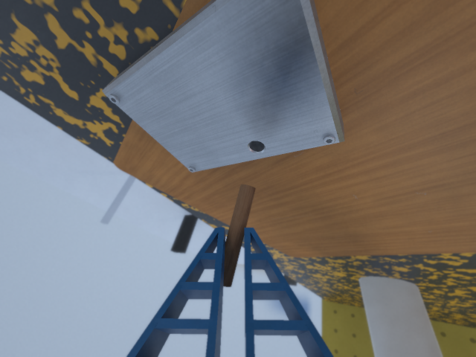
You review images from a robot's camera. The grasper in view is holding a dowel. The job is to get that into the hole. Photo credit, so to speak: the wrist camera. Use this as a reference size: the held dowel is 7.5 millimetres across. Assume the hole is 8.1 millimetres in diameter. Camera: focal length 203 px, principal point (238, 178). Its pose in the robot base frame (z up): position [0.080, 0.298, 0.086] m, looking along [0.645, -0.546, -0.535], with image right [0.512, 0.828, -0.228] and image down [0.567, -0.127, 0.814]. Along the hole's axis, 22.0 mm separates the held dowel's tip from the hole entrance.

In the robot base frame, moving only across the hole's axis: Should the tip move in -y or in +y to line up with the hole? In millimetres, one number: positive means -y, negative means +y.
-2
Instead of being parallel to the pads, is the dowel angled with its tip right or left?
Right
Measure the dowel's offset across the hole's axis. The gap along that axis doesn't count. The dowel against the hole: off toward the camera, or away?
away
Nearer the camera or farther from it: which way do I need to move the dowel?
Nearer the camera.
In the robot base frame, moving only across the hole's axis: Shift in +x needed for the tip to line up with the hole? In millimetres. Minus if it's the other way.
-4
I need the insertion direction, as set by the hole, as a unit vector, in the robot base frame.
[0.00, 0.00, -1.00]
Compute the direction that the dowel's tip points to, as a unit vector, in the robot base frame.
[-0.26, 0.21, -0.94]
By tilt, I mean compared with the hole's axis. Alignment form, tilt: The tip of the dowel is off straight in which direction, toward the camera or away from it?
The tip is off straight by 19° toward the camera.
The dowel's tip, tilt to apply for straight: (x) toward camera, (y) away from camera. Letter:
y
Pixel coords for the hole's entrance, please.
(256, 147)
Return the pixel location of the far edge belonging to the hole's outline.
(255, 152)
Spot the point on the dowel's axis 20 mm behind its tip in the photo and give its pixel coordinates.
(237, 228)
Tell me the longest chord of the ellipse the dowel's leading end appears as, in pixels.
16 px
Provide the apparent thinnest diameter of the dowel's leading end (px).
3 px
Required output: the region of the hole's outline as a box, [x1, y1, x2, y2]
[249, 141, 264, 152]
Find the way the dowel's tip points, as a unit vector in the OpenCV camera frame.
[0.26, -0.94, 0.22]
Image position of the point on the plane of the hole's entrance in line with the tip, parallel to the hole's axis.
(256, 152)
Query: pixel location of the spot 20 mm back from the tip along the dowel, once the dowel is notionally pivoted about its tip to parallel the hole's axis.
(238, 225)
